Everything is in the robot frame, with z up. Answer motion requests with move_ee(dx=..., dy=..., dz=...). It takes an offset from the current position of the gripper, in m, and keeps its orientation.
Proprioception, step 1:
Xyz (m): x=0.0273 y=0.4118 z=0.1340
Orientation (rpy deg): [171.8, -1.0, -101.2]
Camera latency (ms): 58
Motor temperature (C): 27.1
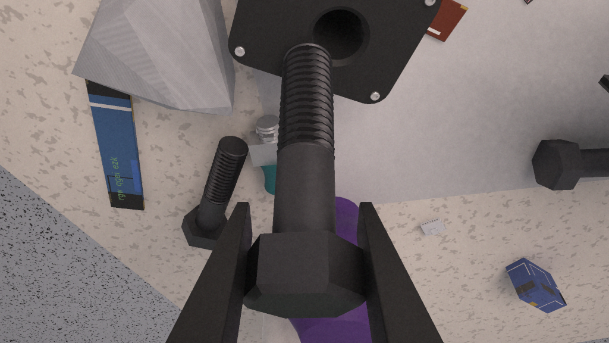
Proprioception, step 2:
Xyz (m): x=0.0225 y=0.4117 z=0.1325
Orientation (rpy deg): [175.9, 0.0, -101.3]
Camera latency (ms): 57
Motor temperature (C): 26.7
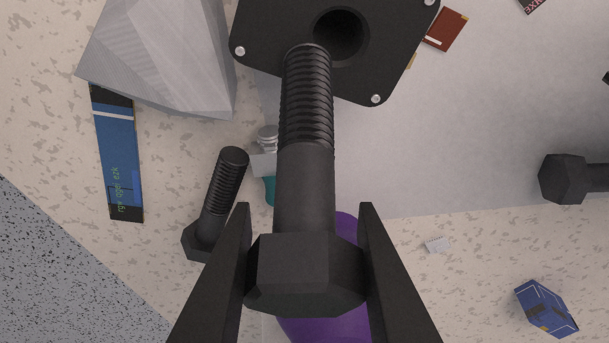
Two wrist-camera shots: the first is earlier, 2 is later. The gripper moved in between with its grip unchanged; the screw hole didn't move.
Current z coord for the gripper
0.1325
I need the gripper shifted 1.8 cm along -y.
move_ee(dx=0.0000, dy=-0.0180, dz=0.0000)
